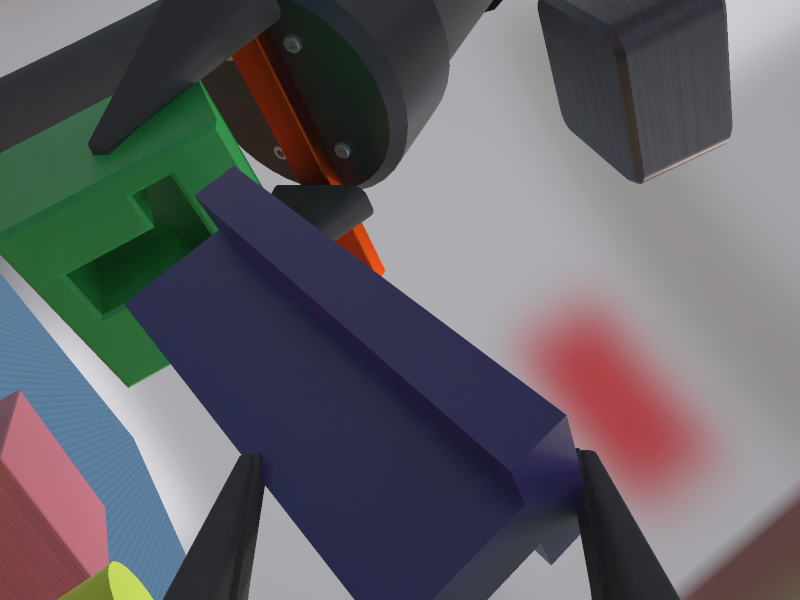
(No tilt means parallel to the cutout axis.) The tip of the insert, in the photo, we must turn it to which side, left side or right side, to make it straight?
right
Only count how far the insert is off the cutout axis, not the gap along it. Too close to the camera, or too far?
Too close.
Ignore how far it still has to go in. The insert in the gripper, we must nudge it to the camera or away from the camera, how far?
Away from the camera, 11.0 mm.
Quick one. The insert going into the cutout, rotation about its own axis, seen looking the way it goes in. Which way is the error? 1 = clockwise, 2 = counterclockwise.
2
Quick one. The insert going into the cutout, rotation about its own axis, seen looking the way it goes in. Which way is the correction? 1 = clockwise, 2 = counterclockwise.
1
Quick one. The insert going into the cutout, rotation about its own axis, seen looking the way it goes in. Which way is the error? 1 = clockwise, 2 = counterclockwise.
2
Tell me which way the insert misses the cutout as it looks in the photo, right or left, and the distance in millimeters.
Right, 11.5 millimeters
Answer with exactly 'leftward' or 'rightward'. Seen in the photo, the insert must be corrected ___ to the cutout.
leftward
